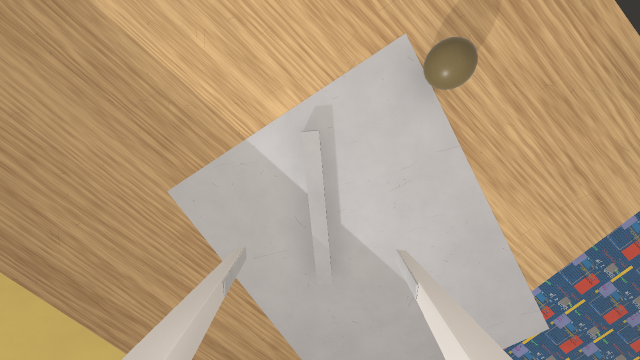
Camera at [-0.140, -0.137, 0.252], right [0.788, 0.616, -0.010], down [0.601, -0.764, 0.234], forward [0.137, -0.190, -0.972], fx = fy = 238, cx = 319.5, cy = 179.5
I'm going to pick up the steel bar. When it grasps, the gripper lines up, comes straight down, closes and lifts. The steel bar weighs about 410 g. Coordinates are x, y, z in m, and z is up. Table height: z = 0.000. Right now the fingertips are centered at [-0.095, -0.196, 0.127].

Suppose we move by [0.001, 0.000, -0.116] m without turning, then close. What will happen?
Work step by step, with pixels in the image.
Open fingertips: [281, 194] and [363, 195]
Their height above the table: 0.011 m
Way in: clear.
The fingers overlap it by 0.007 m from their tips.
Width at the pads: 0.017 m
Once gripped, the pads press on it head-on.
Weight: about 410 g
Center of mass: [318, 210], 0.018 m horizontally from the middle of where it's gripped
The pads can hold that.
Answer: It's held firmly, and lifts cleanly.

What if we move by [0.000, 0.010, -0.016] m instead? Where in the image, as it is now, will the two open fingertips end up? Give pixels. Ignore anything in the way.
[263, 228] and [398, 229]

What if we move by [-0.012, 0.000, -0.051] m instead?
[253, 209] and [364, 210]

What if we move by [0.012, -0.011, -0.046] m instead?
[269, 240] and [380, 241]

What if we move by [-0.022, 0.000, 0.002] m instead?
[212, 232] and [367, 235]
